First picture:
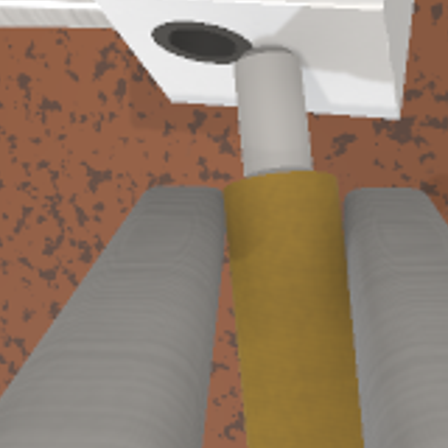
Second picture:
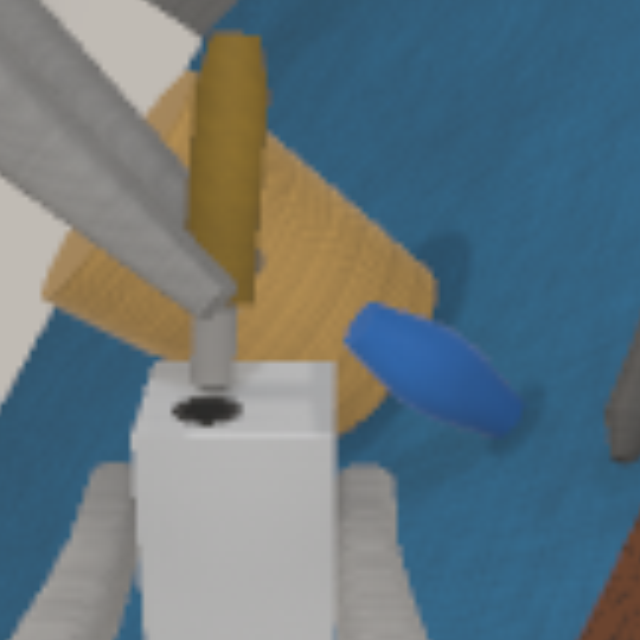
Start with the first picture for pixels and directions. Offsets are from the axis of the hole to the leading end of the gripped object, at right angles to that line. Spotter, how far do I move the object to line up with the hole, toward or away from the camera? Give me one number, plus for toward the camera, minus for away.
-1.4 mm

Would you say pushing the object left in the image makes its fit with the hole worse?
No

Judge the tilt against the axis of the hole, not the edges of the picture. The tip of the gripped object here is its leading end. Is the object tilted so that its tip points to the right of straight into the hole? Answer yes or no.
no
